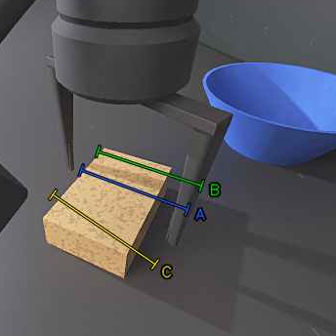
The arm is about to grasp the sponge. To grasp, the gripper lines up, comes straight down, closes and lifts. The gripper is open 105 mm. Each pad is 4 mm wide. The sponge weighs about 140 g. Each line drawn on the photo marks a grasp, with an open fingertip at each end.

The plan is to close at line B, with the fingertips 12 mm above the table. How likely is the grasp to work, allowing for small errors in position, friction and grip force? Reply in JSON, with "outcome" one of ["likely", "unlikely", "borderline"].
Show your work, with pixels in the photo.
Open fingertips: (97, 151) and (201, 185)
Way in: clear.
Between the pads: nothing. They close 6 mm to the side of it.
Answer: {"outcome": "unlikely"}
